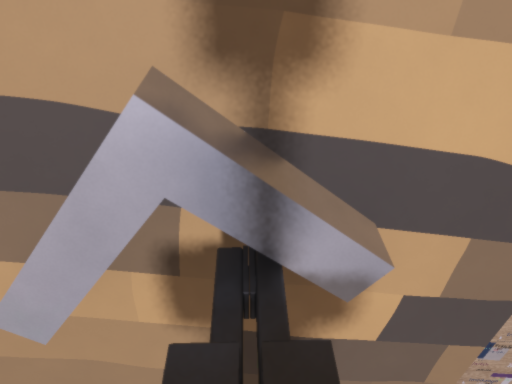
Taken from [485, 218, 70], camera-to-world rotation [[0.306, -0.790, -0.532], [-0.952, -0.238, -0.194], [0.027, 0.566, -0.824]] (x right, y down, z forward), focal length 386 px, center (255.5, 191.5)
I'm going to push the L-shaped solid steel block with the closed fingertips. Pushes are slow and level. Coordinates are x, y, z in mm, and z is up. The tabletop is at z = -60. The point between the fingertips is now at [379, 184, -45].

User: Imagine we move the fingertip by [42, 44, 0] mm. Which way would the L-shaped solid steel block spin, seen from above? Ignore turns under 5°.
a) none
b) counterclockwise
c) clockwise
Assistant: b

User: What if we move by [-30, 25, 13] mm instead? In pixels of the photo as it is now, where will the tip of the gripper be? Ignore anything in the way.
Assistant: [169, 319]

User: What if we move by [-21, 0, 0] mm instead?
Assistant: [234, 291]

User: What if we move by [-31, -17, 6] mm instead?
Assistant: [265, 323]

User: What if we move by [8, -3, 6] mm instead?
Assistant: [263, 257]
